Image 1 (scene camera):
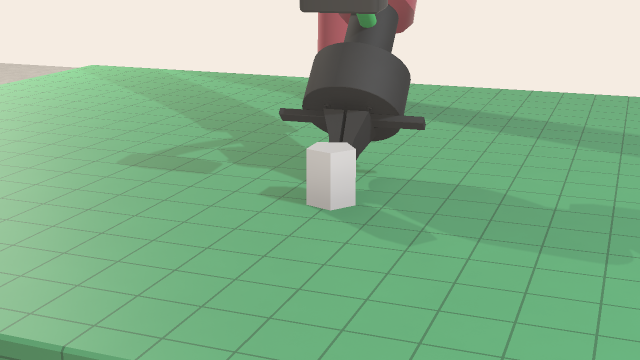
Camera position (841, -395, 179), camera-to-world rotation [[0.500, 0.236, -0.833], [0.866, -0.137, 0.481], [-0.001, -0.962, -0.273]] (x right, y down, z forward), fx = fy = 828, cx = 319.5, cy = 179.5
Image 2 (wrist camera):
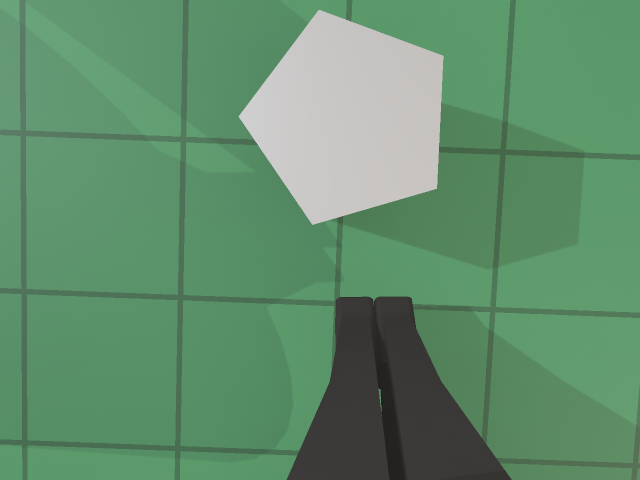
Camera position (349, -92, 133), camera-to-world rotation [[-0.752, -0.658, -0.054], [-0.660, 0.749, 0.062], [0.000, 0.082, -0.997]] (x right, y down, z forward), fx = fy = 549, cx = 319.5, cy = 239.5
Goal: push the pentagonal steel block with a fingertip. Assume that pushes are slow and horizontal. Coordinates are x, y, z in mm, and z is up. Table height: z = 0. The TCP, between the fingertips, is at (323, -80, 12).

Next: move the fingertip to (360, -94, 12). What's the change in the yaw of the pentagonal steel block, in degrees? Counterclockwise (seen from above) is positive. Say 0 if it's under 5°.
-38
